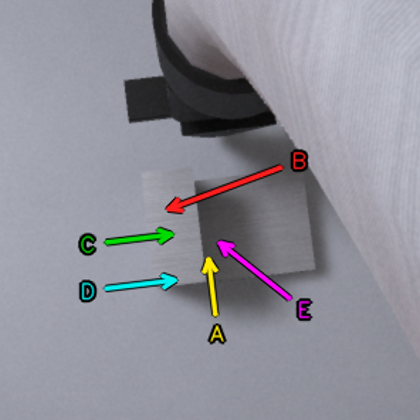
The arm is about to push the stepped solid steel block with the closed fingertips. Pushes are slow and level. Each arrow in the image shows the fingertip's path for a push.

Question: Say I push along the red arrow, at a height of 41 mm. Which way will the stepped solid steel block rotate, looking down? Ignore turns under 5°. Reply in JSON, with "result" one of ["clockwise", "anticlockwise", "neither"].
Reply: {"result": "anticlockwise"}
